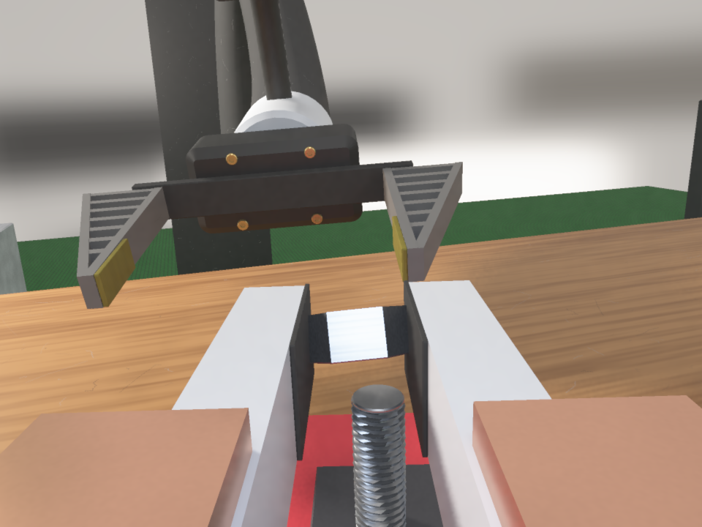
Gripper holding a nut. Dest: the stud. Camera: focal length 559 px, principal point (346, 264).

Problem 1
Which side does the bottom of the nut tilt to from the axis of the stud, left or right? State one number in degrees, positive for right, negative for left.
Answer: 5
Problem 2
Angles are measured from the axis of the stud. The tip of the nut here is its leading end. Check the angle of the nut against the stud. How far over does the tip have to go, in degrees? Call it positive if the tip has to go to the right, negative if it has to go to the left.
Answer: -5°
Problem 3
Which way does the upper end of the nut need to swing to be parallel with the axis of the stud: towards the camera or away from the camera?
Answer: Towards
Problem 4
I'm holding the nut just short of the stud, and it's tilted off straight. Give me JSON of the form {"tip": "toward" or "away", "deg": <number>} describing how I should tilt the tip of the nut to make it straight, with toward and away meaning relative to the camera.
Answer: {"tip": "away", "deg": 21}
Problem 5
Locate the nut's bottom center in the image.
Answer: (360, 358)
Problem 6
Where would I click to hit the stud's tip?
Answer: (377, 396)
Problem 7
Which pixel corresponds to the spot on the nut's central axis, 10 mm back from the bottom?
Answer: (355, 311)
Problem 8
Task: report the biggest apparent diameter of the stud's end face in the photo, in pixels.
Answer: 53 px
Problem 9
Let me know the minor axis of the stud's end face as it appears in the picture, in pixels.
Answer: 26 px
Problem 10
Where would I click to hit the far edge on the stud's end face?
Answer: (377, 383)
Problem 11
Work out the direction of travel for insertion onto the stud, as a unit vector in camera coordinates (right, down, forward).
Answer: [0.04, 0.96, 0.27]
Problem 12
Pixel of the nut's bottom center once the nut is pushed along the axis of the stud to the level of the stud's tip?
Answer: (361, 396)
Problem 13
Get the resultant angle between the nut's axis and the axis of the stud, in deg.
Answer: 22 degrees
